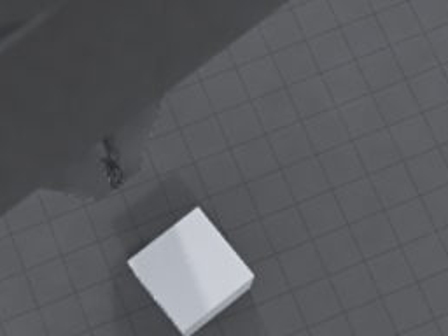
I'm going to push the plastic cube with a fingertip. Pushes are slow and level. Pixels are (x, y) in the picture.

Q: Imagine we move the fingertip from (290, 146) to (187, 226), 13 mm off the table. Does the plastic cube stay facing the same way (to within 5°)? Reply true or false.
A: false
